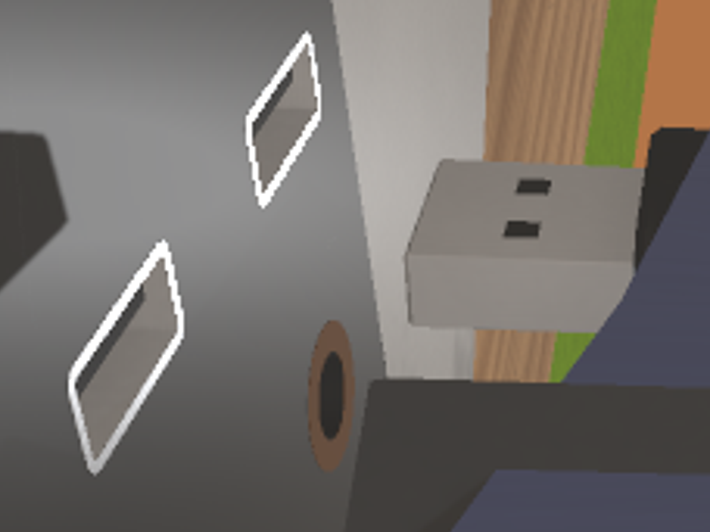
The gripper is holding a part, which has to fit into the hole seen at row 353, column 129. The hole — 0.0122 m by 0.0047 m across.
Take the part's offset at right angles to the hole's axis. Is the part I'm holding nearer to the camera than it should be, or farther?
It's farther than it should be.

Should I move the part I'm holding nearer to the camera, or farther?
I should move it nearer.

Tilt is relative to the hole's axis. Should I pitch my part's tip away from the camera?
Yes.

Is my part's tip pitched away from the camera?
No.

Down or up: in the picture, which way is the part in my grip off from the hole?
up

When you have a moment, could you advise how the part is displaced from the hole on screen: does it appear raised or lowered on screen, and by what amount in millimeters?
Raised, 6.5 mm
